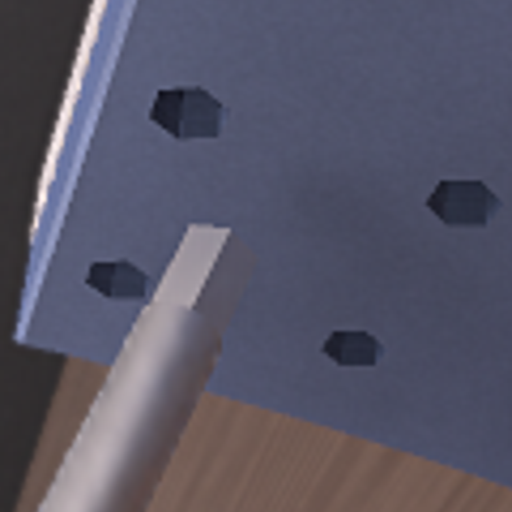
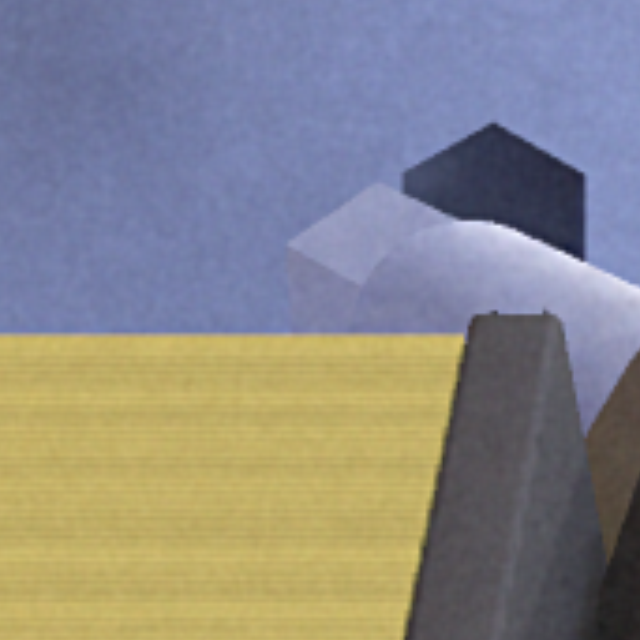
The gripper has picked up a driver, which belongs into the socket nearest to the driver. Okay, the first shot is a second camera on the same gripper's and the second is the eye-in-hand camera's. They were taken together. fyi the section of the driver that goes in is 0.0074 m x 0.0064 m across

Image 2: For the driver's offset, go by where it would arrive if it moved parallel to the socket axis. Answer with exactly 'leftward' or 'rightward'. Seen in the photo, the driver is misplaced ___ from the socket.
leftward

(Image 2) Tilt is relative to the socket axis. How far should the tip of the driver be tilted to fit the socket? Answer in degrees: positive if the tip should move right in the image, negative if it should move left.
+15.5°

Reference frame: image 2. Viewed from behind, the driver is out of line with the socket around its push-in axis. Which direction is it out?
Counterclockwise

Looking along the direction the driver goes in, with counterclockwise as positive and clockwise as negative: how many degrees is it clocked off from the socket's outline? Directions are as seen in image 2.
2.3°

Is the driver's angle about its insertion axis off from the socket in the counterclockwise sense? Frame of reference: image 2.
Yes.
